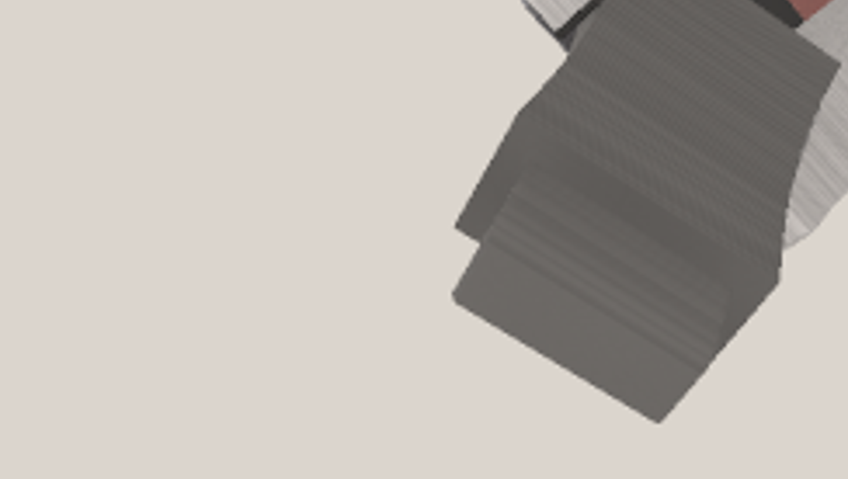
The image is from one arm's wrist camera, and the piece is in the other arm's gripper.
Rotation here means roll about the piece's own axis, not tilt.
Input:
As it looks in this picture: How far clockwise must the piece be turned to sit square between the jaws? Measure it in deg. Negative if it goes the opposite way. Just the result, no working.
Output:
+15
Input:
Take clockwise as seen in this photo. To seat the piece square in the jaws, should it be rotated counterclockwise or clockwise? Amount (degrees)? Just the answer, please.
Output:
Clockwise, 15°
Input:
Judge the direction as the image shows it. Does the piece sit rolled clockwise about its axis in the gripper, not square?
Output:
No
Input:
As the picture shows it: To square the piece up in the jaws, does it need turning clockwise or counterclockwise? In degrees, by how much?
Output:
Clockwise, 15°
